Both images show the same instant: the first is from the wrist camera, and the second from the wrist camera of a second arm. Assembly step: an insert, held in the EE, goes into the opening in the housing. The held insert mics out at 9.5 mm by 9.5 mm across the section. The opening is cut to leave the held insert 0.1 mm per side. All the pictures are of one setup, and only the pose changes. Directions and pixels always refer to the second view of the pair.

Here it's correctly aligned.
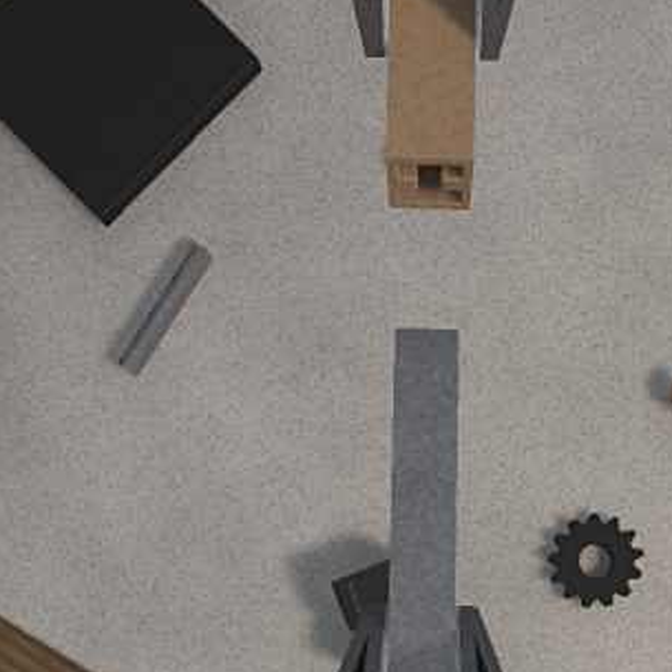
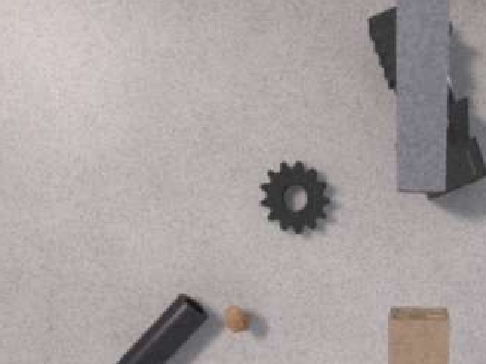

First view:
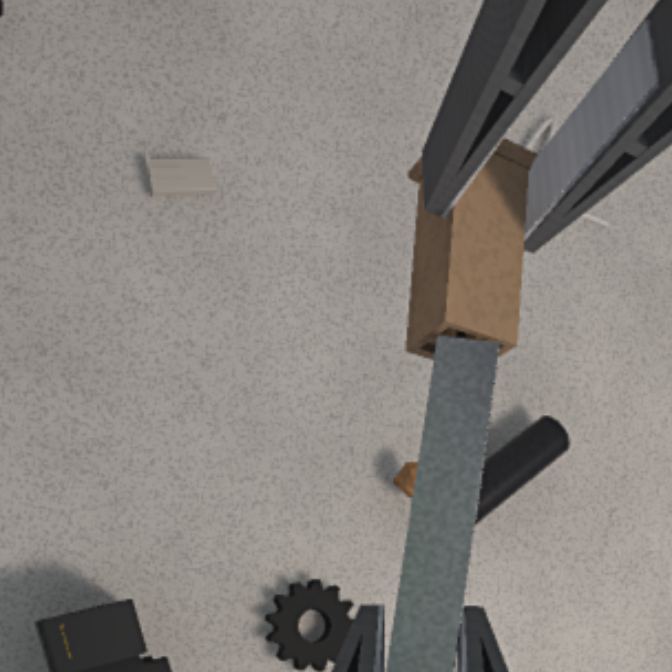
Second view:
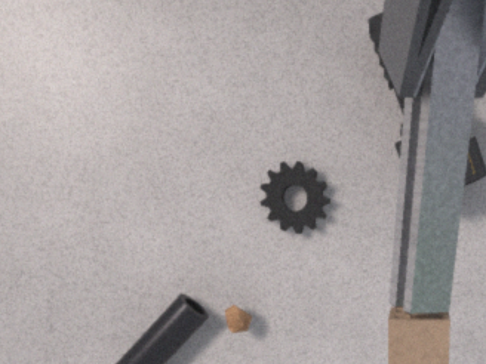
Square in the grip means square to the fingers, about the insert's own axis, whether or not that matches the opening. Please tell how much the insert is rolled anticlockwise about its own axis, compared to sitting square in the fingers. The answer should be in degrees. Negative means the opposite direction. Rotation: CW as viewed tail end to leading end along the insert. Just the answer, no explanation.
+2
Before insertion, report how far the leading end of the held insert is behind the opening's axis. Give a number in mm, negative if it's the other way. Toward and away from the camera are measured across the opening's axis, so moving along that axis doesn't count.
-2.4
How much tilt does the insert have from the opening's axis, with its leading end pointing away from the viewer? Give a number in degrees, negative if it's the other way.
0
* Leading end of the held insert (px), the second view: [418, 309]

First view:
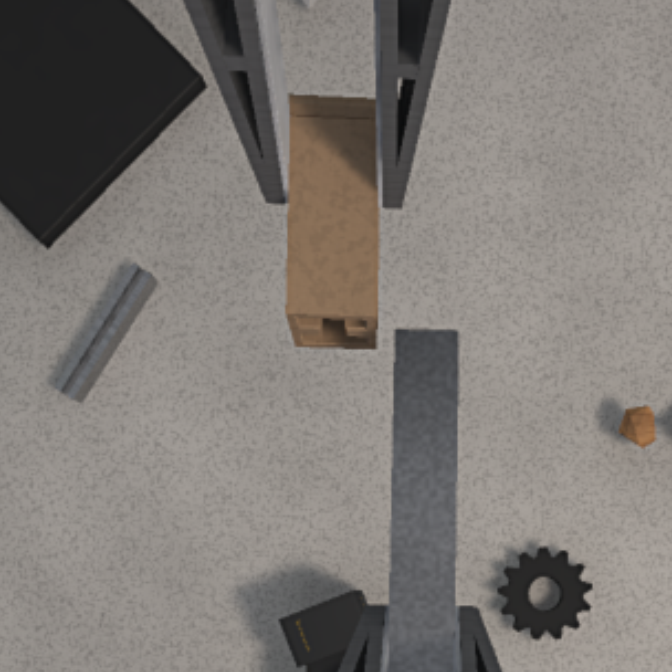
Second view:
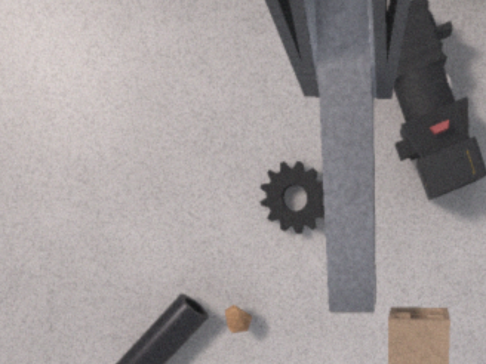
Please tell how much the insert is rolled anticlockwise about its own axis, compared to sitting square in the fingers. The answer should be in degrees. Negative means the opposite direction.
0
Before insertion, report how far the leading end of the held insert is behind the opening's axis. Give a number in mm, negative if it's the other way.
-0.3
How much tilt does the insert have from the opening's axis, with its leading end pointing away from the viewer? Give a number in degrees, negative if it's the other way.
+2
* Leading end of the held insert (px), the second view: [353, 307]

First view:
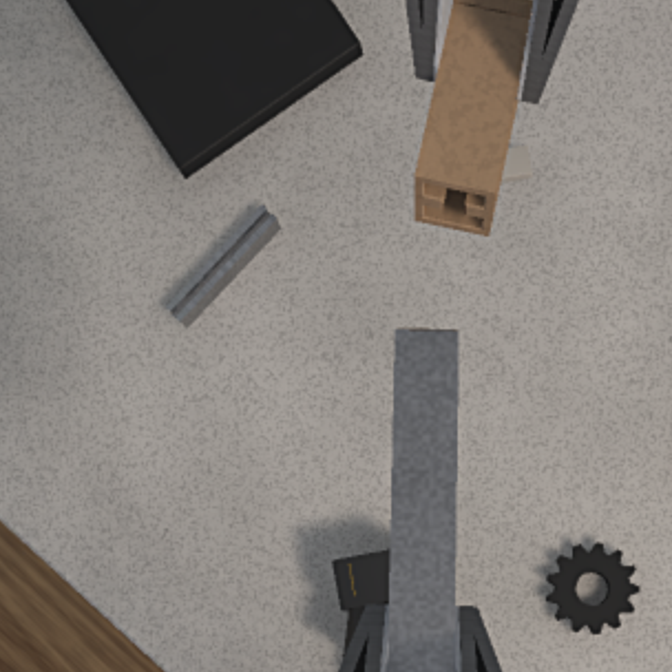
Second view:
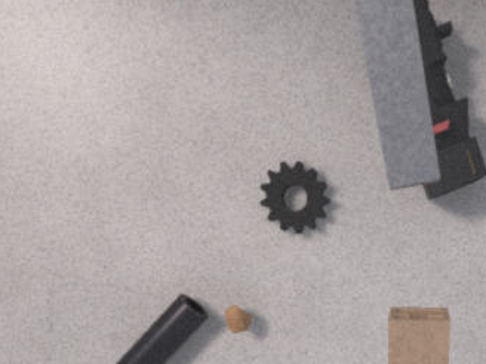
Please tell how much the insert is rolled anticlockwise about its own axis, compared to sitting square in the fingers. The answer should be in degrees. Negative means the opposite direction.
0
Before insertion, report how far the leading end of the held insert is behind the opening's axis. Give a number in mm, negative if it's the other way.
-8.3
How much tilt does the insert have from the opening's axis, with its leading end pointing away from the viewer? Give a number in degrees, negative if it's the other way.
0
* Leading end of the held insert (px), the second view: [415, 185]
